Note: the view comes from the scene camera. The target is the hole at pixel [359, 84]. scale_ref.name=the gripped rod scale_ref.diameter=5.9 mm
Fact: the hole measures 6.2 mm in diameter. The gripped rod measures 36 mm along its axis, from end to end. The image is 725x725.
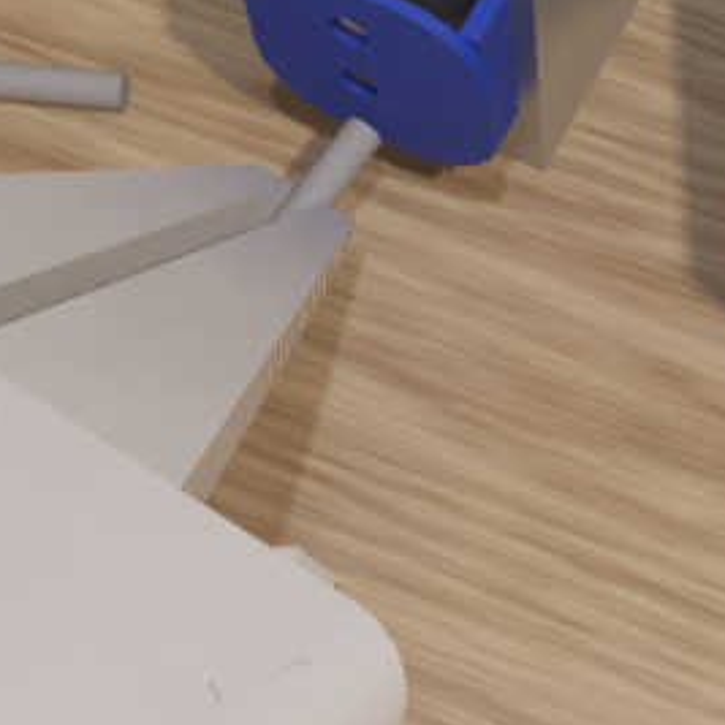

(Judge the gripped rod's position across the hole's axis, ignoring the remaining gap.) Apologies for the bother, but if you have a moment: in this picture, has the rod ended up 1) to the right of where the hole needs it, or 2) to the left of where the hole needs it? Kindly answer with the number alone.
1
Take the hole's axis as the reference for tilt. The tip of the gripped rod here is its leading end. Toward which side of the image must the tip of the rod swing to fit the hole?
Left
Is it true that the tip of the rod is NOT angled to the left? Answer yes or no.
yes
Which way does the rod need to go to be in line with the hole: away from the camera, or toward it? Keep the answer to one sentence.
It needs to go toward the camera.
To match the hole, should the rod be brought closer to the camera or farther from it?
Closer
